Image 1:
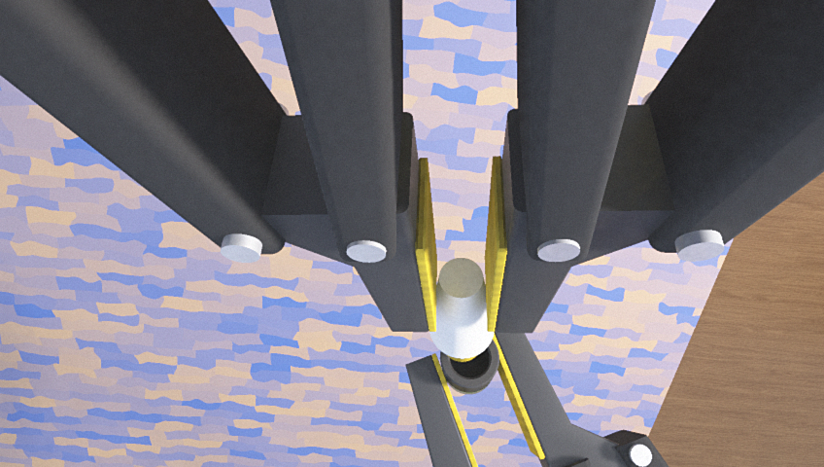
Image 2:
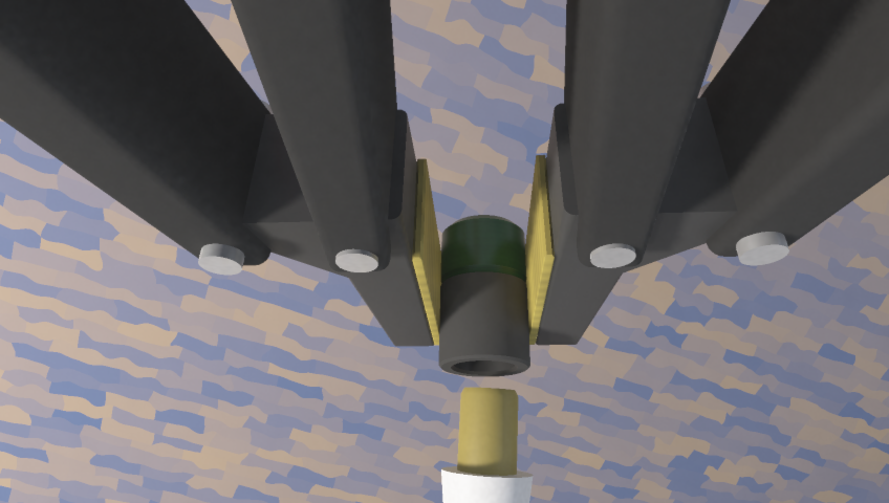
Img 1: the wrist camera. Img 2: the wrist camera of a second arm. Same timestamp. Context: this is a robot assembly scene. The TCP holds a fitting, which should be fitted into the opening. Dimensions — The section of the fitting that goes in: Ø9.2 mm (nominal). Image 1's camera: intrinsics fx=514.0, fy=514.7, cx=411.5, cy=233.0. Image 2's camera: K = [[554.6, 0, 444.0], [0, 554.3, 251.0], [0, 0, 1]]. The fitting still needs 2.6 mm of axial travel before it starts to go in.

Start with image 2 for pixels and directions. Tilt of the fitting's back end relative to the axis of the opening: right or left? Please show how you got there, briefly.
Leading end at (489, 388)
10 mm back along its center line: (487, 455)
If it were straight, that would be at (490, 455)
The difference has a component of 3.2 px left
At about 6.53 px/mm, that's 3.2 / 6.53 = 0.5 mm
Its back end leans asin(0.5 / 10) = 3° that way, so its leading end points right
Final answer: Left

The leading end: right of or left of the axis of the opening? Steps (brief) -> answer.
Leading end at (489, 388), opening at (484, 368)
Gap along the axis ≈ 2.6 mm
Pushed straight in, it lands at (489, 372)
Its miss has a component of 5.0 px right
Scale that way ≈ 6.3 px/mm
Offset = 5.0 / 6.3 = 0.8 mm
Final answer: Right

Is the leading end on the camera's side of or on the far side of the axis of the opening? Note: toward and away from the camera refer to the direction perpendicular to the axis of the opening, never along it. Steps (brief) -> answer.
Leading end at (489, 388), opening at (484, 368)
Gap along the axis ≈ 2.6 mm
Pushed straight in, it lands at (489, 372)
Its miss has a component of 4.3 px away from the camera
Scale that way ≈ 1.34 px/mm
Offset = 4.3 / 1.34 = 3.2 mm
Final answer: Far side

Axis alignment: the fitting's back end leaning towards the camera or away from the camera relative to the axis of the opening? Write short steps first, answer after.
If it were straight, the fitting would be seen about 80° from end-on
It's seen about 88° from end-on
Its back end leans 88 - 80 = 8° away from the camera, so its leading end points towards the camera
Final answer: Away
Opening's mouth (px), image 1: (469, 357)
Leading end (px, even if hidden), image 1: (461, 343)
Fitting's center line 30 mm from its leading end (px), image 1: (461, 294)
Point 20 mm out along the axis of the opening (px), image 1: (471, 343)
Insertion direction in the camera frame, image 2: [0.02, -0.91, 0.41]
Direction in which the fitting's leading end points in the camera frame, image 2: [0.06, -0.96, 0.27]
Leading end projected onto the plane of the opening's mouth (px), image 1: (461, 345)
